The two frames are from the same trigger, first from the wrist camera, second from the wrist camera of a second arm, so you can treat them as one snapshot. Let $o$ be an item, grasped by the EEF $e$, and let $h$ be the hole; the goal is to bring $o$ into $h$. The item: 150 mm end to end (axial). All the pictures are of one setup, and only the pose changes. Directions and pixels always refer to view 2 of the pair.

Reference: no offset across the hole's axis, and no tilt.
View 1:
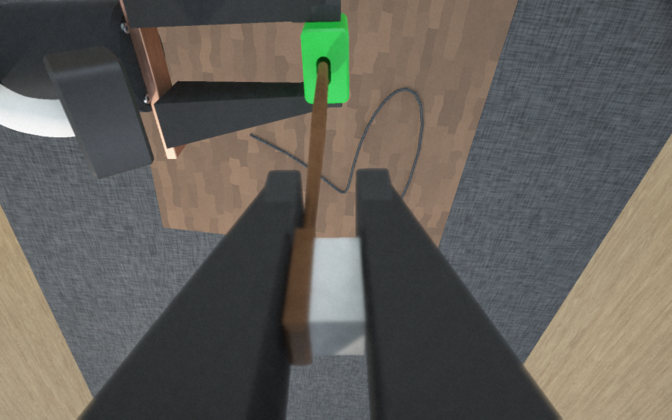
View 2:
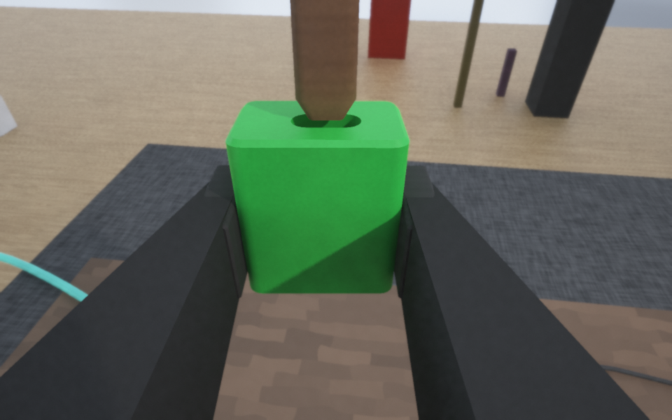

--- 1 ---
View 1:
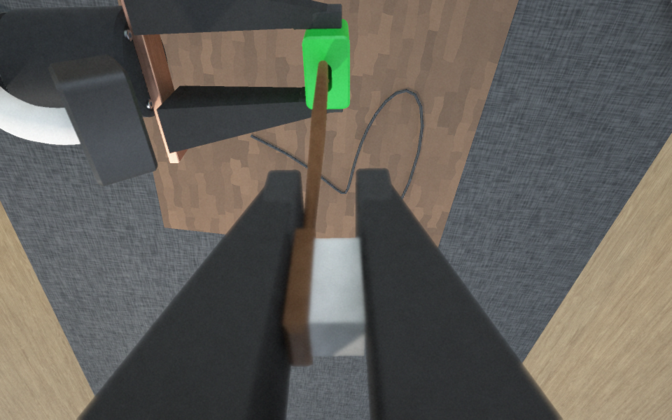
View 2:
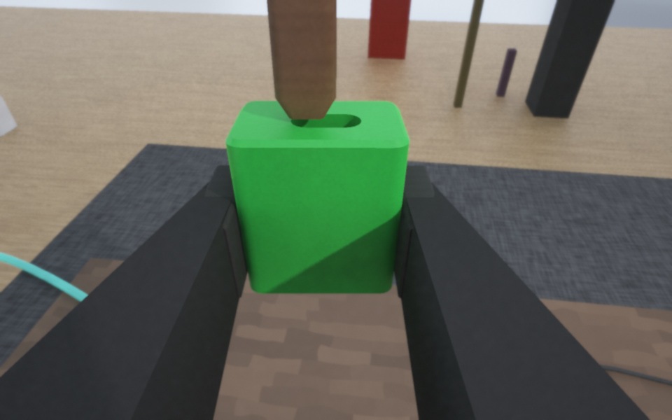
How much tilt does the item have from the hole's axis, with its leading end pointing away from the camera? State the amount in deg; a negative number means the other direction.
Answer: 0
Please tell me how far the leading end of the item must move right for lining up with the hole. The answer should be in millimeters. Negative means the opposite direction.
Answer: 3.8
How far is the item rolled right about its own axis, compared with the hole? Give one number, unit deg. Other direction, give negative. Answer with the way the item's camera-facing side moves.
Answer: 0
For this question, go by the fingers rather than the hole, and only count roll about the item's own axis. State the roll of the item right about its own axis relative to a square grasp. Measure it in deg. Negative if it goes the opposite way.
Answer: 0
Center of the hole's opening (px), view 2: [326, 120]
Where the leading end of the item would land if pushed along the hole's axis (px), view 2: [306, 121]
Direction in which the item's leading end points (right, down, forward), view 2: [0.00, 0.82, 0.58]

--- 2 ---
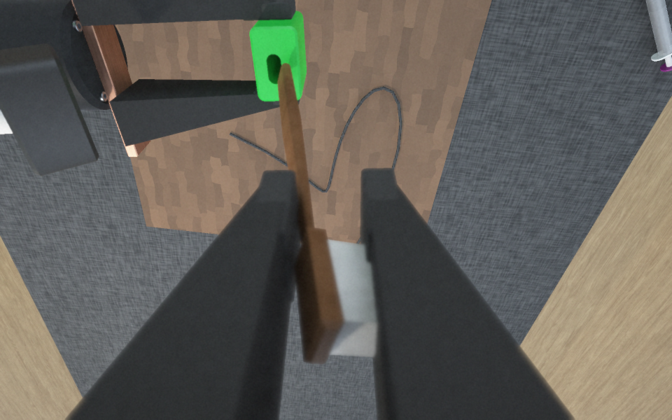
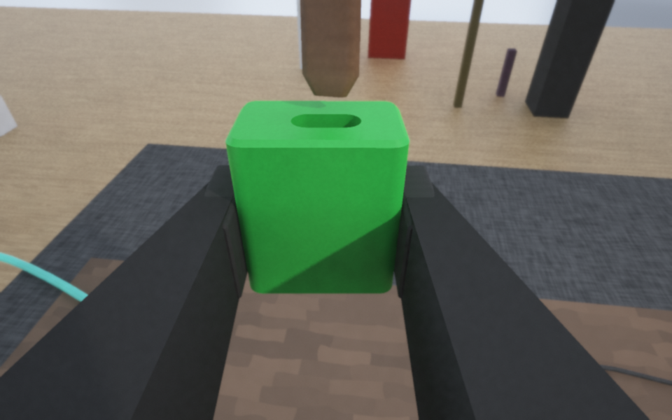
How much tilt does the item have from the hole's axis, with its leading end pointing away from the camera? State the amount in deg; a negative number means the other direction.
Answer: -9
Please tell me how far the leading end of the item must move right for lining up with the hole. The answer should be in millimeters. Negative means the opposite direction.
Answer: -0.9
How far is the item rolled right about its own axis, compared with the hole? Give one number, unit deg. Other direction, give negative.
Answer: -19
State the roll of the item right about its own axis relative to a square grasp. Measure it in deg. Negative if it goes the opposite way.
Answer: -19
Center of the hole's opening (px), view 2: [326, 120]
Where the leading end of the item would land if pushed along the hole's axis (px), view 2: [330, 111]
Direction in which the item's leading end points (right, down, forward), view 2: [-0.01, 0.89, 0.45]

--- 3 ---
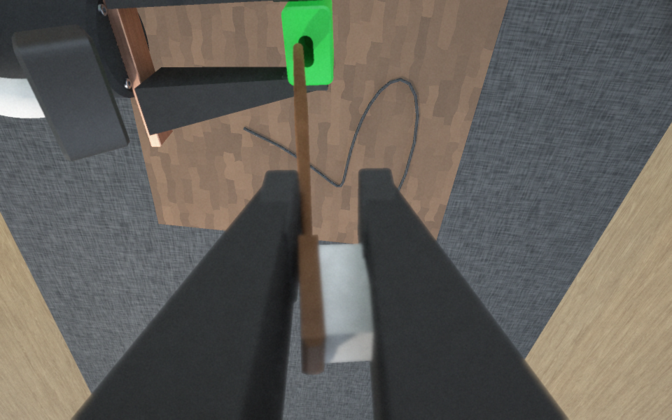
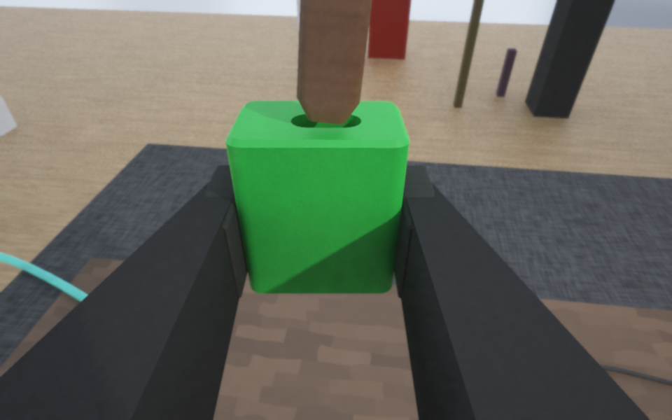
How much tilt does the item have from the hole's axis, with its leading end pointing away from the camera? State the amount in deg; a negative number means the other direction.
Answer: -5
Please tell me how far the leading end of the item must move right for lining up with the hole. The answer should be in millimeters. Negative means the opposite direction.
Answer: -0.1
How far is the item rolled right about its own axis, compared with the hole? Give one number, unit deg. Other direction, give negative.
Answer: -5
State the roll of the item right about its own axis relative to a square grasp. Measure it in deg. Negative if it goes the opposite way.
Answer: -4
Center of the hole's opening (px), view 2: [326, 120]
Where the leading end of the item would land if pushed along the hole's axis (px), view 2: [326, 128]
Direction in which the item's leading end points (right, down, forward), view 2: [-0.09, 0.86, 0.50]

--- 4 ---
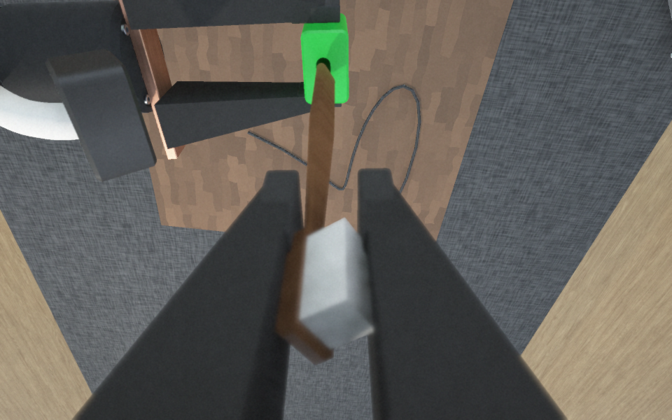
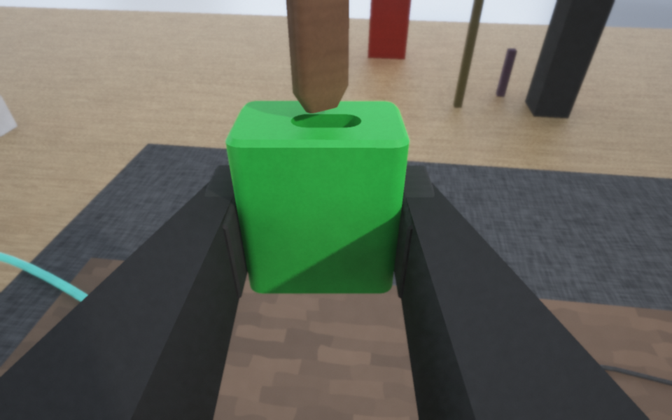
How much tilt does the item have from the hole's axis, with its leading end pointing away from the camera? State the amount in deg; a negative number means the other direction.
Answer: 1
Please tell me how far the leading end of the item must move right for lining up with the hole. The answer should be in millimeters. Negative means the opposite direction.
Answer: 0.8
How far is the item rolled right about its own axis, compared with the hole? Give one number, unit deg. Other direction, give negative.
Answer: 32
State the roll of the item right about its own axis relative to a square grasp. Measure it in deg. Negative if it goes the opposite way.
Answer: 32
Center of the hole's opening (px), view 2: [326, 120]
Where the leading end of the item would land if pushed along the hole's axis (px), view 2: [321, 118]
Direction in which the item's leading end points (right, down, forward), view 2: [0.01, 0.81, 0.59]
